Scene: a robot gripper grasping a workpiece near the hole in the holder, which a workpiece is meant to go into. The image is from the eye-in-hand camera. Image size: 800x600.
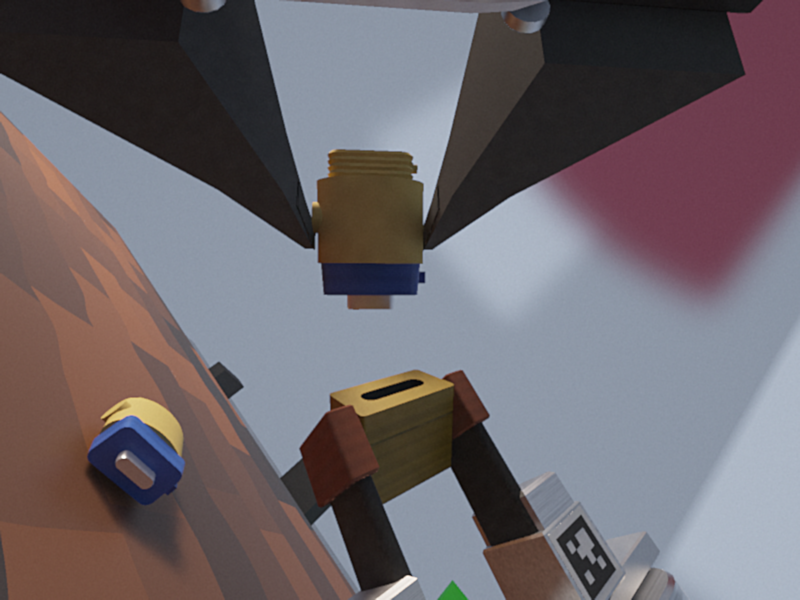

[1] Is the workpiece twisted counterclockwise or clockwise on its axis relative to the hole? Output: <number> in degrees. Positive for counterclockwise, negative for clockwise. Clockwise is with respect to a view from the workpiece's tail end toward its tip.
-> -34
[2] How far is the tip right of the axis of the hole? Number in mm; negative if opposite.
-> -7.1
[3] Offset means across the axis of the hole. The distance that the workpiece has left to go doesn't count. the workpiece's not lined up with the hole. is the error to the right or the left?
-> to the left
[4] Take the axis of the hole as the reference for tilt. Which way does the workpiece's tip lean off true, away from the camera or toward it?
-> Toward
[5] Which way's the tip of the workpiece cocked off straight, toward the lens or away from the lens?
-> Toward
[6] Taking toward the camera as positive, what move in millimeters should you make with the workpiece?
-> 53.6 mm
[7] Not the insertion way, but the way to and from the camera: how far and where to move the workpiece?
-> 53.6 mm closer to the camera
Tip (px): (370, 309)
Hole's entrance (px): (393, 388)
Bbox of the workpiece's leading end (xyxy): [348, 308, 393, 309]
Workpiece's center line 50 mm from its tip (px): (370, 179)
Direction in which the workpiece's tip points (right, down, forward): [-0.01, 1.00, 0.08]
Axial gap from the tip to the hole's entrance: 11.0 mm
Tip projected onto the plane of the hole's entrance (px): (370, 336)
